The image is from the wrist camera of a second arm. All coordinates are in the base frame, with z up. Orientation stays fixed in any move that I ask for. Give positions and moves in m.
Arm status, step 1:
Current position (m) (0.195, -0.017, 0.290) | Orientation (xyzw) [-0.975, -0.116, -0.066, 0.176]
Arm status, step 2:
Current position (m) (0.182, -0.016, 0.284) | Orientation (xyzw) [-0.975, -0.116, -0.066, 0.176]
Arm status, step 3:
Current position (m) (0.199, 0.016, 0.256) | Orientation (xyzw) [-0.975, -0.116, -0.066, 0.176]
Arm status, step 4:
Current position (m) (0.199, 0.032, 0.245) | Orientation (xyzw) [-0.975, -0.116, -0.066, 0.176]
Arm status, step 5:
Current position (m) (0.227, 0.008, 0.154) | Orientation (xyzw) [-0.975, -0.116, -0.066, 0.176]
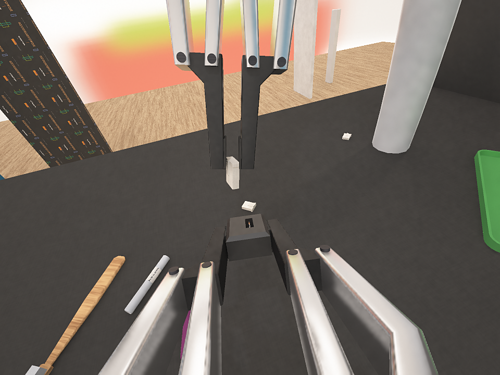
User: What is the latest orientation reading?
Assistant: [-0.975, -0.116, -0.066, 0.176]
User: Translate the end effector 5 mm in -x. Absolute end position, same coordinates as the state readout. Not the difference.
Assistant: (0.222, 0.008, 0.154)
